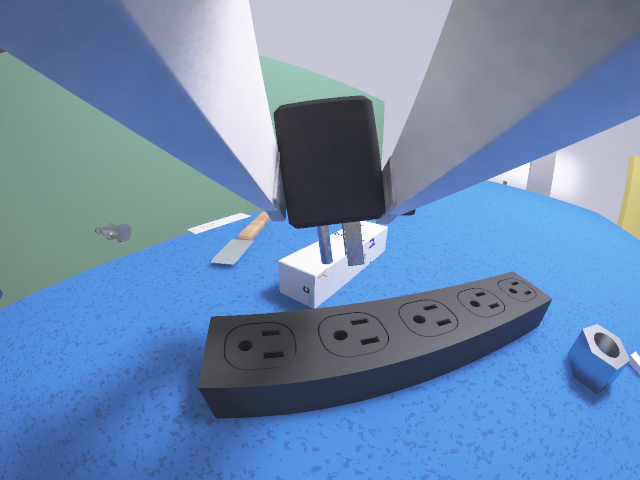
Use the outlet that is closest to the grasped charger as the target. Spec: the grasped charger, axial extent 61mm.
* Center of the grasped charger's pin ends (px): [341, 261]
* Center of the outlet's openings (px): [353, 332]
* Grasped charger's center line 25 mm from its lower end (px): [334, 199]
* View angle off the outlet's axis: 46.9°
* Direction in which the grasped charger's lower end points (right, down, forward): [0.13, 0.96, 0.24]
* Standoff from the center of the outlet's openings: 28 mm
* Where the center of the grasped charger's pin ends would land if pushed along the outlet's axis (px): [337, 314]

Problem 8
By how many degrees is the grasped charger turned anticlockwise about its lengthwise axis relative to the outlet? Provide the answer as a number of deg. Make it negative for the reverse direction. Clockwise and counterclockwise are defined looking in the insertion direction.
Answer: -13.0

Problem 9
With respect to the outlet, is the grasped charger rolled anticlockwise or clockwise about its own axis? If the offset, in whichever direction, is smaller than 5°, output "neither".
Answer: Clockwise

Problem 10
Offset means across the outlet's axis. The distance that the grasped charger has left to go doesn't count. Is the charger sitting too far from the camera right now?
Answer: Yes

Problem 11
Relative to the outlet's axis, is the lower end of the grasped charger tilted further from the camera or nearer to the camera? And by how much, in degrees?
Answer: 6.8° nearer

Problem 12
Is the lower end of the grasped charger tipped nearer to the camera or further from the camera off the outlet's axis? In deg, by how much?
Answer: 6.8° nearer

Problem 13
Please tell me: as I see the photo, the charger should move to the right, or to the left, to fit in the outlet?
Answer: To the right

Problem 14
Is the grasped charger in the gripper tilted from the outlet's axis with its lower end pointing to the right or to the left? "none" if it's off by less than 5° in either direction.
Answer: Right
